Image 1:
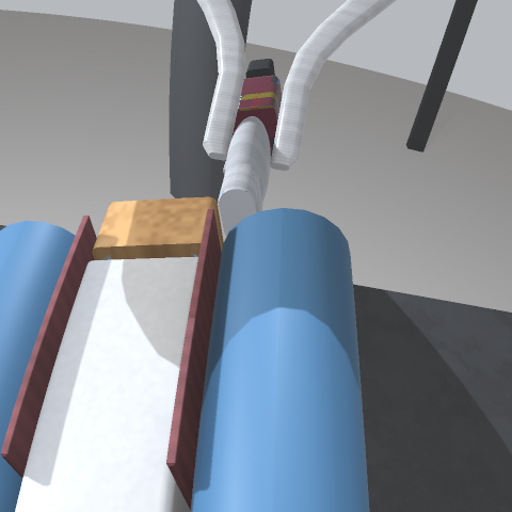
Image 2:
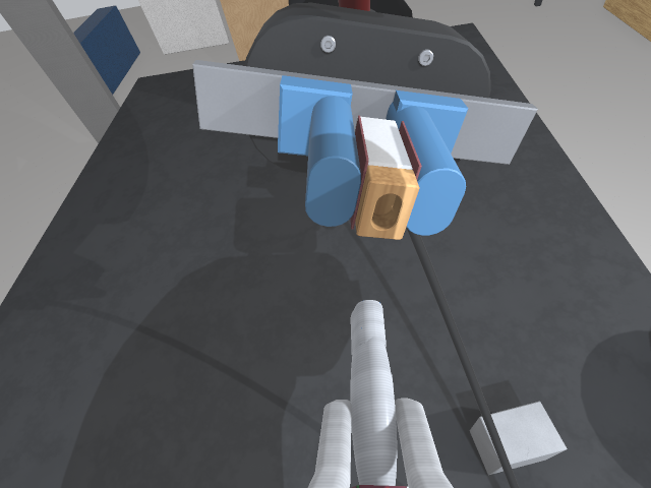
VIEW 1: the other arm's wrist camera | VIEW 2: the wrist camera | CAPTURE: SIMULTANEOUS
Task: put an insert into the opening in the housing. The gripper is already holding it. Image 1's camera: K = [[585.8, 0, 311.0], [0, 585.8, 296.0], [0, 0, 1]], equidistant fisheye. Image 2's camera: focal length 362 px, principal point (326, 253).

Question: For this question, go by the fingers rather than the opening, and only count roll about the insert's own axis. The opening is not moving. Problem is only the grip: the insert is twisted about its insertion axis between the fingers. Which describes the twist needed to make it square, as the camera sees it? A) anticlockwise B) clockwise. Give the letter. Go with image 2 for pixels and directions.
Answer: A

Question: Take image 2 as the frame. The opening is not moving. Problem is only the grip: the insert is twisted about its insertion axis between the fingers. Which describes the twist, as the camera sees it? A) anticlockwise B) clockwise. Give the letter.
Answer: B

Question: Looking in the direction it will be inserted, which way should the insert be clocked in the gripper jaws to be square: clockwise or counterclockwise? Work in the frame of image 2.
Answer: Counterclockwise

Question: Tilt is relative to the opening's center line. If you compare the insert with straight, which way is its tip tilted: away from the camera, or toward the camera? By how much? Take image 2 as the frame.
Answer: Toward the camera, 9.5 degrees

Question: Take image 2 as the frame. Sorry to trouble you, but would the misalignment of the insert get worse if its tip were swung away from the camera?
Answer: No

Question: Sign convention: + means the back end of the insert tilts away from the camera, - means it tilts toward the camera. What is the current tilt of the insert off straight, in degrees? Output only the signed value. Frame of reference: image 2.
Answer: +9.5

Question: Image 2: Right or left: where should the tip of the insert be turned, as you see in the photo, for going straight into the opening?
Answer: left

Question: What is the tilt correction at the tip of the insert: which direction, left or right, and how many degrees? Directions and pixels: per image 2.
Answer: Left, 3.0°

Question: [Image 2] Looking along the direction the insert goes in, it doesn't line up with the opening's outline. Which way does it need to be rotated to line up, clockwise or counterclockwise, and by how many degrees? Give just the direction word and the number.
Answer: counterclockwise 4.3

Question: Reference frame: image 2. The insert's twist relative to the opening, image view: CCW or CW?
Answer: CW

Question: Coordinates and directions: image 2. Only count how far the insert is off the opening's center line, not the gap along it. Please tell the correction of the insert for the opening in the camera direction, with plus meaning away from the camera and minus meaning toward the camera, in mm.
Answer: -10.3 mm

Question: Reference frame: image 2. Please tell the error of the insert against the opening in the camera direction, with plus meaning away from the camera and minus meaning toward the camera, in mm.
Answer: +10.3 mm

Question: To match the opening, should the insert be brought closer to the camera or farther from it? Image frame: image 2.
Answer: Closer

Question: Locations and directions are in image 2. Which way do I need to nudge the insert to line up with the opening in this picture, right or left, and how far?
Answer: Right, 8.5 mm

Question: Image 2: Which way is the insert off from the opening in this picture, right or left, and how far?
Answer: Left, 8.5 mm

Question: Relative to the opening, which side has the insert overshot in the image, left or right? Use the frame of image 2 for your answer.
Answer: Left
